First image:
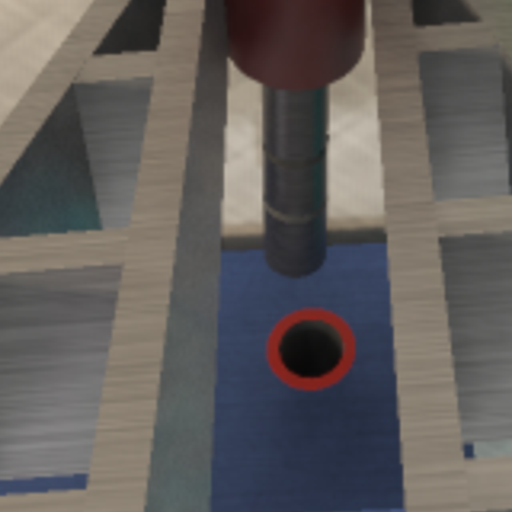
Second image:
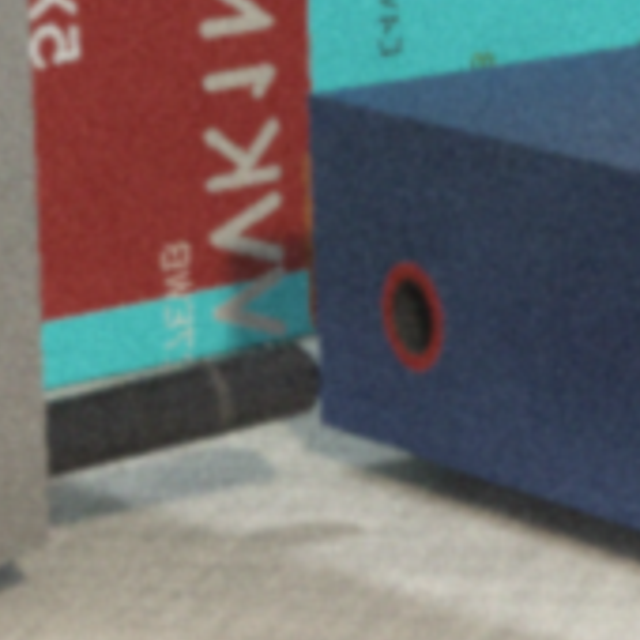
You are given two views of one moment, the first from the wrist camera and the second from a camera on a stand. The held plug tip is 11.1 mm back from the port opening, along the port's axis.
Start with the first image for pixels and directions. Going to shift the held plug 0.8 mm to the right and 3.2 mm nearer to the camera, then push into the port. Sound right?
No. Swing the held plug's tail end 3.7° to the left and 4.1° nearer to the camera, pivoting on its tip. Then make that move, and slide it straight in.
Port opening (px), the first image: (311,348)
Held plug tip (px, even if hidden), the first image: (295,258)
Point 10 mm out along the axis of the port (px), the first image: (306,291)
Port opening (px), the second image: (412,316)
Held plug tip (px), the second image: (308,375)
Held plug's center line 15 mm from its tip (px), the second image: (148,414)
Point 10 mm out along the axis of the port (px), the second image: (312,334)
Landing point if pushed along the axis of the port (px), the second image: (420,355)
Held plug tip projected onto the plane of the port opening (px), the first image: (301,321)

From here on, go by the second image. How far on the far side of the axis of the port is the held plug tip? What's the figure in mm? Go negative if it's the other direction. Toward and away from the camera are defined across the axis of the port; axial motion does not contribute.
-0.1
